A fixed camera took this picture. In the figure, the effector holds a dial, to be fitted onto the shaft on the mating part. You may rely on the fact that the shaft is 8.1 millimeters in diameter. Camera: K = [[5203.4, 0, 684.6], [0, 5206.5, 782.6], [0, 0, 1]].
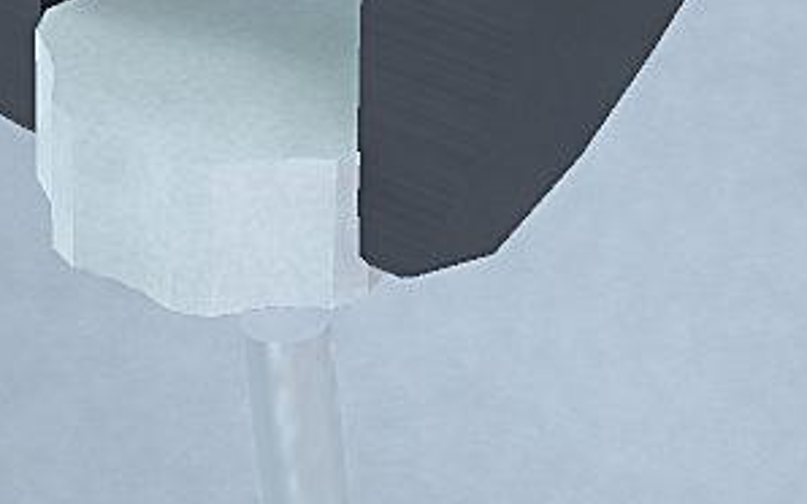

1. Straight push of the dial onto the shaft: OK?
No. Tilt the dial's rear end 6° left and 6° to the far side, pivoting on its leading end. Shift the dial 2.8 mm right and 2.9 mm to the far side. Then slide it straight on.
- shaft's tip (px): (285, 320)
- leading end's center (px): (240, 202)
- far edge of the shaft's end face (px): (282, 297)
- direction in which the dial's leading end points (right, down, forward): [-0.07, 0.76, 0.65]
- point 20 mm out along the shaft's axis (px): (263, 118)
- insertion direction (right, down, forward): [0.05, 0.82, 0.57]
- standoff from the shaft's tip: 13.7 mm
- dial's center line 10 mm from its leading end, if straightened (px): (228, 98)
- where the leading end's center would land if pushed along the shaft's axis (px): (255, 339)
